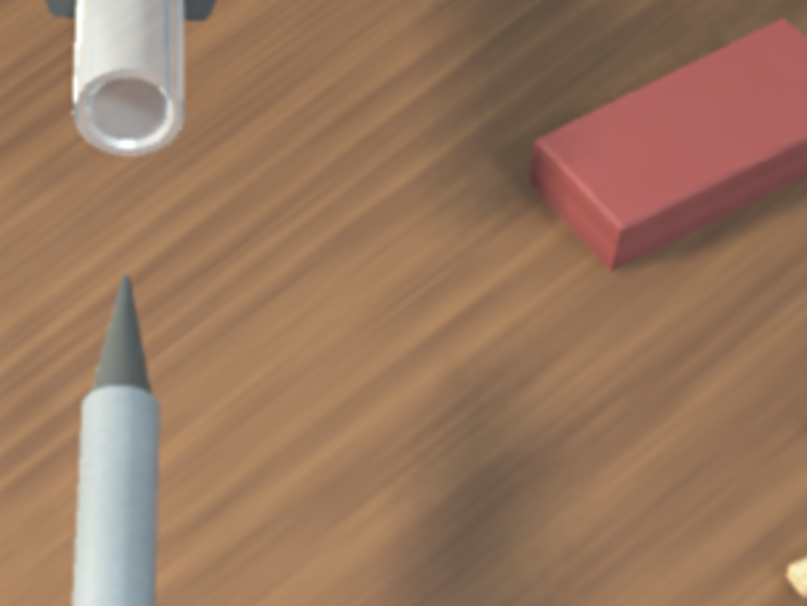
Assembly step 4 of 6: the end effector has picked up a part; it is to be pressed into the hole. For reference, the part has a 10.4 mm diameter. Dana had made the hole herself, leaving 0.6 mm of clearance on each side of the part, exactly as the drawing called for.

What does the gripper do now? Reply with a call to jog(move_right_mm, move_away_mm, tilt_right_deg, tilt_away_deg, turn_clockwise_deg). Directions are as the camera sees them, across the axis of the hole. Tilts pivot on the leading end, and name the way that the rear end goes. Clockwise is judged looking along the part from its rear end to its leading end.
jog(0.0, -4.1, 1, -1, 0)
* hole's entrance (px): [128, 114]
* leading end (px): [125, 277]
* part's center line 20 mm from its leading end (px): [121, 401]
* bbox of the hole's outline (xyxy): [89, 81, 168, 144]
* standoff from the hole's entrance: 25 mm
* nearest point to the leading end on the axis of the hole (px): [126, 258]
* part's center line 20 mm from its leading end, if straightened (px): [124, 400]
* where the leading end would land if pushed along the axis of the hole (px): [128, 136]
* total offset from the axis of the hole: 4 mm
